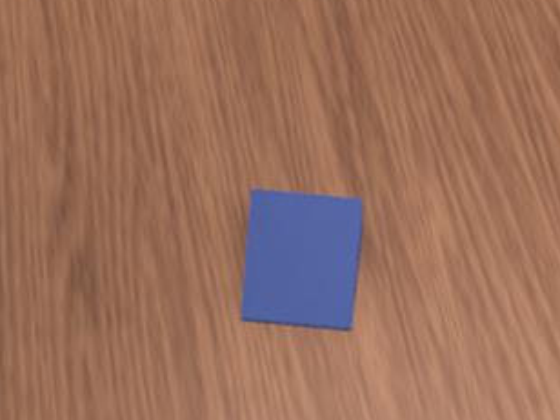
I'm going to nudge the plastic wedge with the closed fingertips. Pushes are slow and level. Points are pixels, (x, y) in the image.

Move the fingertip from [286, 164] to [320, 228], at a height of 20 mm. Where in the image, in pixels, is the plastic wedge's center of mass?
[304, 251]

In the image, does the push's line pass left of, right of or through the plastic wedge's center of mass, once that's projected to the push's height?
Right of it

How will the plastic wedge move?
It slides, and turns clockwise by about 25° (seen from above).
